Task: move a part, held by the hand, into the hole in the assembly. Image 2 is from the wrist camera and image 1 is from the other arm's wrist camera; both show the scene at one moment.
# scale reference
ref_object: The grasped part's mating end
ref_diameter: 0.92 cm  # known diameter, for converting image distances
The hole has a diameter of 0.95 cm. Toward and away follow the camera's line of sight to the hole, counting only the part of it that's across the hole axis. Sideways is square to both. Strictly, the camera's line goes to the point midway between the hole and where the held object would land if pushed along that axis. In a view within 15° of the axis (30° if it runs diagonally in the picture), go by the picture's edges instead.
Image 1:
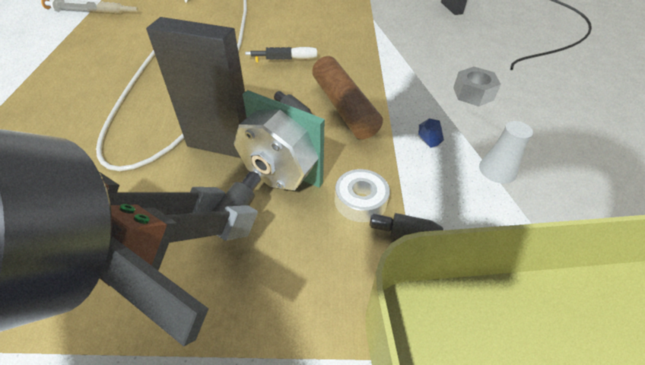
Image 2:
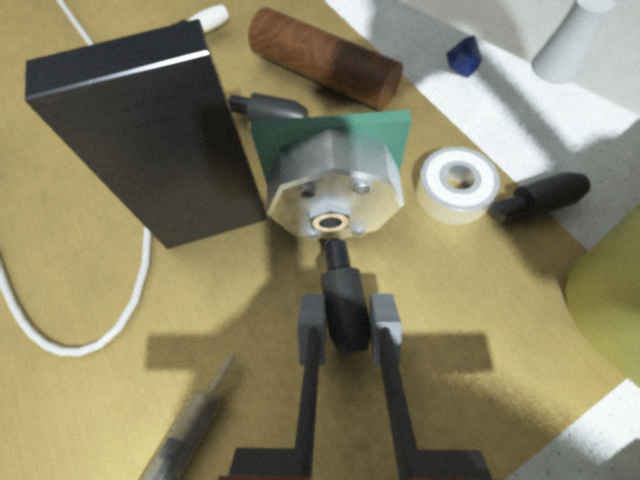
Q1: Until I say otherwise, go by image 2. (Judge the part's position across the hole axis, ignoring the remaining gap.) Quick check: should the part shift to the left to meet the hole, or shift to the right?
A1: It should shift to the left.
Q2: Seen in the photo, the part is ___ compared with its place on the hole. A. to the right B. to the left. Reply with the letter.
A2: A
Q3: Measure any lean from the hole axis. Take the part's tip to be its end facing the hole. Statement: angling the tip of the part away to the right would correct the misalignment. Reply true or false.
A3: true
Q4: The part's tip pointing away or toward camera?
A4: toward
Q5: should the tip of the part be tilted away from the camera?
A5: yes
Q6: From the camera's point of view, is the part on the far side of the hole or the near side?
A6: The far side
